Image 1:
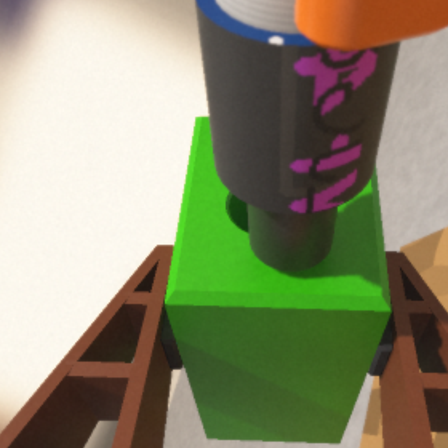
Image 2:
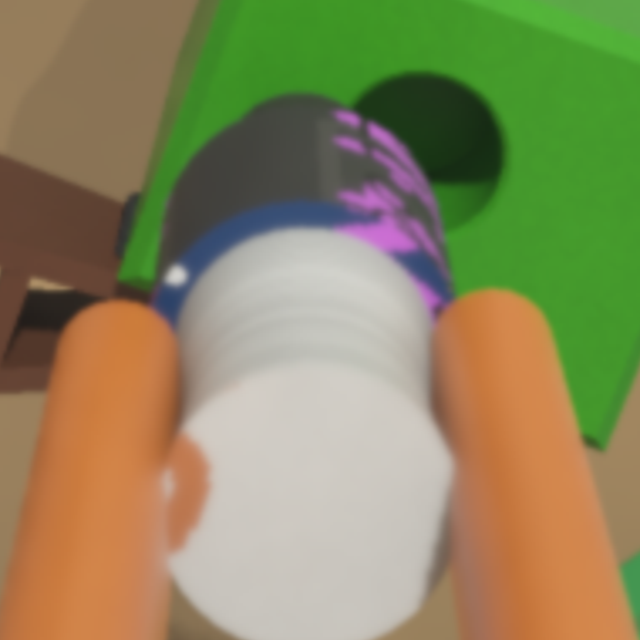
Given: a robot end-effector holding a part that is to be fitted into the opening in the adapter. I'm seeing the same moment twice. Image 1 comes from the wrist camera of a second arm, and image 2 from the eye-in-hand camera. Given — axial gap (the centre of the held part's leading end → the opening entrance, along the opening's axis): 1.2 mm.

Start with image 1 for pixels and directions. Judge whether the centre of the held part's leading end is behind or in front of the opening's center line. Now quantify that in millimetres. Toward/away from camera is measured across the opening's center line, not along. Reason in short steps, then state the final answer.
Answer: Image 1: tip at (290, 240), opening at (269, 203)
Image 2: tip at (299, 167), opening at (419, 158)
Let g be the gap along the axis, d the offset away from image 1's camera, and s the offset to the right in image 1
s ≈ 3.0 mm
In image 1 it looks -4.8 mm out along the axis: 0.68 g + 0.73 d - 0.02 s = -4.8
In image 2 it looks -8.1 mm across the axis (right is positive): 0.91 d - 0.41 s = -8.1
Solving: g = 1.1 mm, d = -7.5 mm
=> In front, 7.5 mm

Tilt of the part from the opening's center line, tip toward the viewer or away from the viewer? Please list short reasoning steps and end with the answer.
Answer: Tip at (290, 240)
20 mm back along its center line: (296, 107)
If it were straight, that would be at (298, 111)
The difference has a component of 4.3 px away from the viewer
At about 6.59 px/mm, that's 4.3 / 6.59 = 0.7 mm
Its tail end leans asin(0.7 / 20) = 2° that way, so its tip points toward the viewer
=> Toward

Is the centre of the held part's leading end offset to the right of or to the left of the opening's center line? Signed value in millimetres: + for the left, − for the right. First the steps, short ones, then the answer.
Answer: Tip at (290, 240), opening at (269, 203)
Gap along the axis ≈ 1.2 mm
Pushed straight in, it lands at (290, 246)
Its miss has a component of 22.1 px to the right
Scale that way ≈ 7.34 px/mm
Offset = 22.1 / 7.34 = 3.0 mm
=> -3.0

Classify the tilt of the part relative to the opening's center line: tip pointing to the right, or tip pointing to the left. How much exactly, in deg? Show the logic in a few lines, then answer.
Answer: Tip at (290, 240)
20 mm back along its center line: (296, 107)
If it were straight, that would be at (298, 111)
The difference has a component of 2.1 px to the left
At about 10.17 px/mm, that's 2.1 / 10.17 = 0.2 mm
Its tail end leans asin(0.2 / 20) = 1° that way, so its tip points to the right
=> Right, 1°

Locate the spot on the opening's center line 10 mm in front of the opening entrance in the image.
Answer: (269, 147)

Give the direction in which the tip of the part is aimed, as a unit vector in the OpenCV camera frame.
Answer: [0.01, 0.56, 0.83]

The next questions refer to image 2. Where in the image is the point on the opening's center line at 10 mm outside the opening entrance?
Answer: (423, 209)

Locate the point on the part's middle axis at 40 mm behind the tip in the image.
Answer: (306, 422)

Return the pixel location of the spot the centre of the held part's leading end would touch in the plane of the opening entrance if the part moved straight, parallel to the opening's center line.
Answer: (300, 161)

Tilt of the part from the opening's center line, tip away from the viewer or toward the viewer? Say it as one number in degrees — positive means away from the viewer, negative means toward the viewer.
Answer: 0
